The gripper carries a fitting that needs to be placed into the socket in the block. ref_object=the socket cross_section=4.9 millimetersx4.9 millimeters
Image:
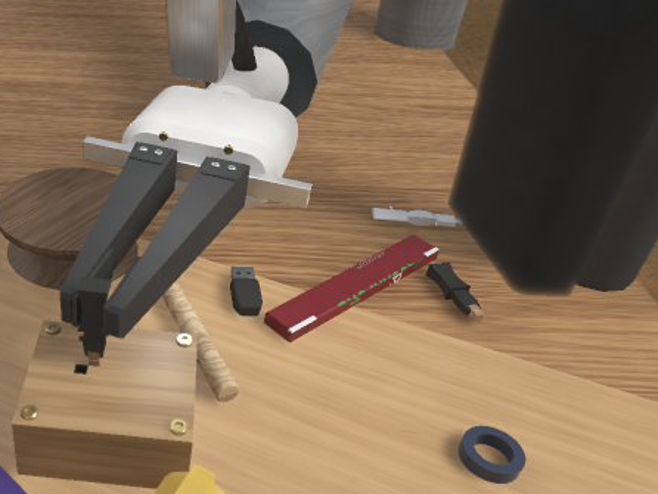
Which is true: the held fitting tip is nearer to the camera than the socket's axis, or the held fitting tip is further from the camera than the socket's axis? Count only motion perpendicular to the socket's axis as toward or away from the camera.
Further
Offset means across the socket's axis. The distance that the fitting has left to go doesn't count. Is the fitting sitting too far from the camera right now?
Yes
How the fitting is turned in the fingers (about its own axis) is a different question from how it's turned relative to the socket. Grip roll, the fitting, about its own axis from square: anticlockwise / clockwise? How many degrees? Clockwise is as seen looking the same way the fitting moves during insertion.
Hard to tell from this view: probably between 6 deg clockwise and 36 deg anticlockwise. A closer look or another angle would help.
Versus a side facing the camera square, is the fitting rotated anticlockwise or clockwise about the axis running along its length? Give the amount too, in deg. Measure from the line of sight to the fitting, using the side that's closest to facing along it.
Hard to tell from this view: somewhere between 28 deg clockwise and 14 deg anticlockwise. A closer look or another angle would help.
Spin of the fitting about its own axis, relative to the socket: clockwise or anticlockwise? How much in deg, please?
Unclear from this view: probably between 39 deg clockwise and 3 deg anticlockwise. I'd look again from closer, or from another side.
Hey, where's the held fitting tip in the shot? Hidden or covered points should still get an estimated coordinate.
[94, 362]
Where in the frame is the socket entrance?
[80, 369]
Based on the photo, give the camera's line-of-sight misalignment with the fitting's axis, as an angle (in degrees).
44
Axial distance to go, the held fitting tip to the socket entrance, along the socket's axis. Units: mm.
0 mm
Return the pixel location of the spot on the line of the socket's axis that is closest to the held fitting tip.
[80, 368]
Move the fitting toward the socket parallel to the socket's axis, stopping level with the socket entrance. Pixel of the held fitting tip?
[94, 362]
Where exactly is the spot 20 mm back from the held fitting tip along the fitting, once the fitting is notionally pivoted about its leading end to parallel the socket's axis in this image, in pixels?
[94, 326]
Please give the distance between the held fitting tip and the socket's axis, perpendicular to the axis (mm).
7
